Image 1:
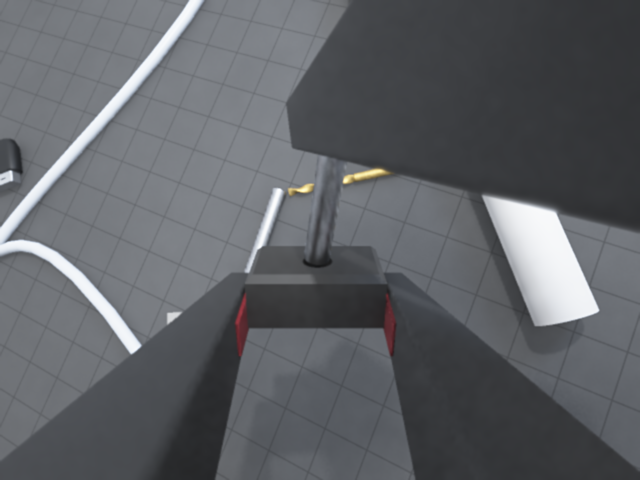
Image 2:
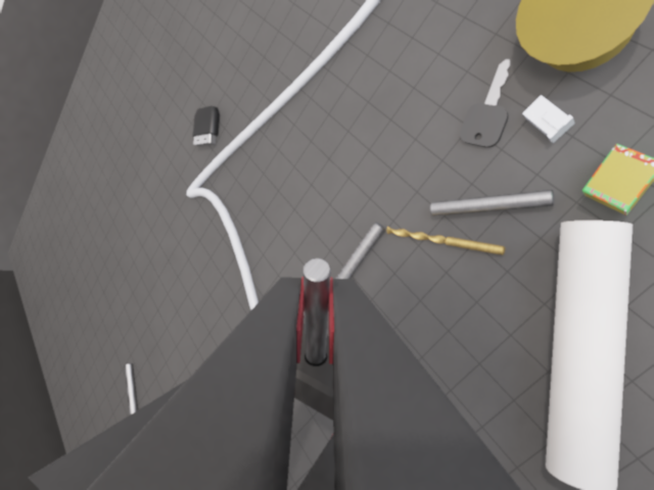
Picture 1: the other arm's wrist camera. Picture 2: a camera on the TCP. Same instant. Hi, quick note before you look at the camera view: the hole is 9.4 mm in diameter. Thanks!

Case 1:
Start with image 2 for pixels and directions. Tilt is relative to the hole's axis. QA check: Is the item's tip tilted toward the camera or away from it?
The tip is tilted 15° away from the camera.
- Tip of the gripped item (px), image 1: (316, 258)
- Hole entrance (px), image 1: (317, 261)
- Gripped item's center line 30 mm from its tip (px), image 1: (330, 170)
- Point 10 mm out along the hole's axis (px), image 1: (317, 231)
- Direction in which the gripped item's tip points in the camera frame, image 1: [-0.13, 0.82, 0.56]
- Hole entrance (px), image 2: (315, 356)
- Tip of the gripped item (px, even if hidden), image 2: (315, 354)
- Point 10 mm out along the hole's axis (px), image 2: (316, 340)
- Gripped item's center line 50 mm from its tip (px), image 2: (316, 289)
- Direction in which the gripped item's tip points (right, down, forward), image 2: [-0.02, 0.62, 0.78]
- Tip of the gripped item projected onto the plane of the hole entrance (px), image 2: (315, 356)
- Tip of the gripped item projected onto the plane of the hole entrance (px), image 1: (316, 260)
